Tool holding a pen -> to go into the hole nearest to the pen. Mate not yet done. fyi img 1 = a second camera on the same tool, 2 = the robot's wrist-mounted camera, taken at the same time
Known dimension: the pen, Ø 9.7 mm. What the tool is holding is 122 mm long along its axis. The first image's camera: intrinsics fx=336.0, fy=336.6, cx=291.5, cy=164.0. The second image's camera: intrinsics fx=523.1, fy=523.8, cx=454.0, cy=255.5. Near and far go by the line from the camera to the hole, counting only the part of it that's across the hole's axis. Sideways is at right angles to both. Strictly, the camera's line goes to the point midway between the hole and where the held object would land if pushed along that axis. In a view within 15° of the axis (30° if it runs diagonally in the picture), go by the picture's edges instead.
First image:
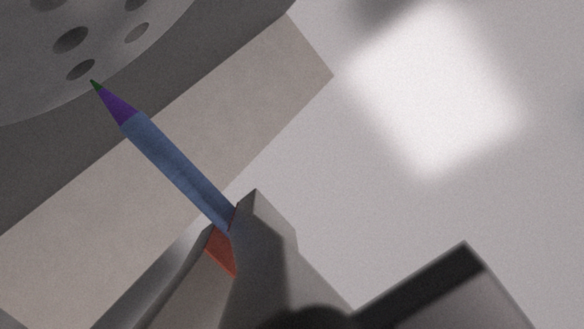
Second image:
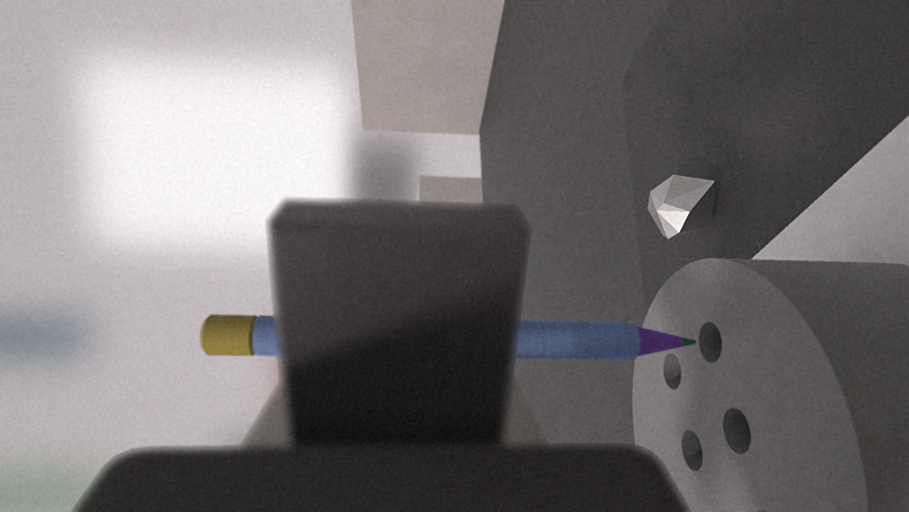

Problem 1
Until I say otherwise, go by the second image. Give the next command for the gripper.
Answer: It's lined up and straight, so slide it straight in.
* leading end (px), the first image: [90, 79]
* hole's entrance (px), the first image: [80, 69]
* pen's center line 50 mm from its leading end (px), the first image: [199, 190]
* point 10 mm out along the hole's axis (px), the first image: [105, 94]
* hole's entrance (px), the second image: [709, 342]
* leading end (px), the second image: [695, 342]
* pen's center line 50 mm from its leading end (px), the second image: [504, 339]
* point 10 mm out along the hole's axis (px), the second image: [673, 341]
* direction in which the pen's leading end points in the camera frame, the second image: [1.00, 0.03, 0.09]
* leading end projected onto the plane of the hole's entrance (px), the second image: [710, 342]
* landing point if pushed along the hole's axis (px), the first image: [80, 69]

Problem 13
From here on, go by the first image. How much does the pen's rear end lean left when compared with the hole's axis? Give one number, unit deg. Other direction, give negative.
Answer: 0

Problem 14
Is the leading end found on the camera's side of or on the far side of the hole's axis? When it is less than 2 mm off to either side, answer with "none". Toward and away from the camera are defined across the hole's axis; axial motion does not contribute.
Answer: none
